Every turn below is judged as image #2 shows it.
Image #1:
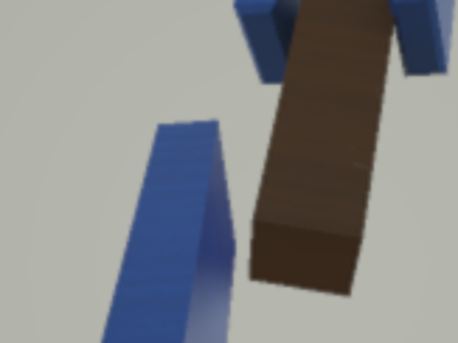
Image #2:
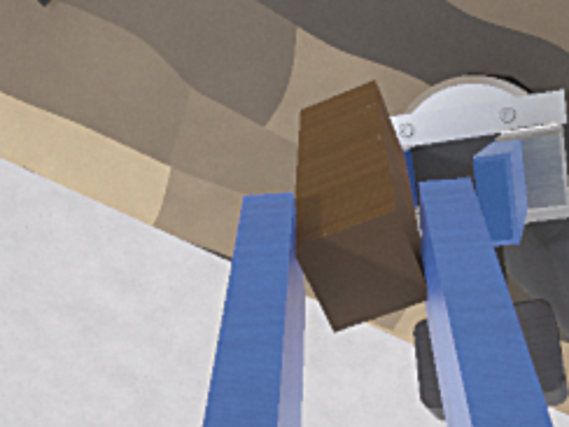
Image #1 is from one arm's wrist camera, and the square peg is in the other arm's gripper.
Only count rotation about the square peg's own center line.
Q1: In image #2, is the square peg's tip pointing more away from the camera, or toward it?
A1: away

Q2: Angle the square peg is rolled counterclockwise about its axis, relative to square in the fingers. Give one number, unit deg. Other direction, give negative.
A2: +17.8
